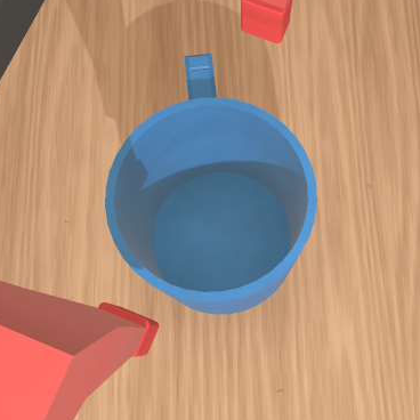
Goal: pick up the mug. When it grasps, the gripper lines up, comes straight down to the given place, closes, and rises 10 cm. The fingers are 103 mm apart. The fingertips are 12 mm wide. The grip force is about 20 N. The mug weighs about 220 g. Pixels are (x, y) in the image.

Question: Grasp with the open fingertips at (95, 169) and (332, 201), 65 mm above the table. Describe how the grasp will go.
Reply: It's held firmly, and lifts cleanly.
